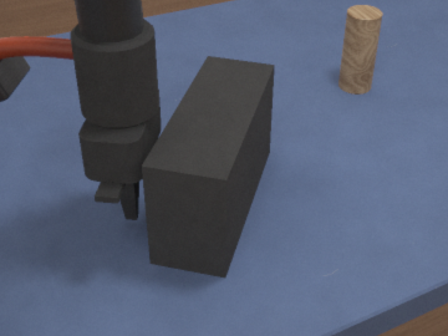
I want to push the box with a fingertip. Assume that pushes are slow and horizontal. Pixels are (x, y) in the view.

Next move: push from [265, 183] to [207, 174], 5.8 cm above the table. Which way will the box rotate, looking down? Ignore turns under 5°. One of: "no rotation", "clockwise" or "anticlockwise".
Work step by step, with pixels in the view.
In the view, it goes mostly left.
The center of mass is at [216, 158]. Projected to the push's height, it's at [216, 147].
The push's line passes below the center of mass.
Pushing left, below the center of mass, turns it clockwise.
Answer: clockwise
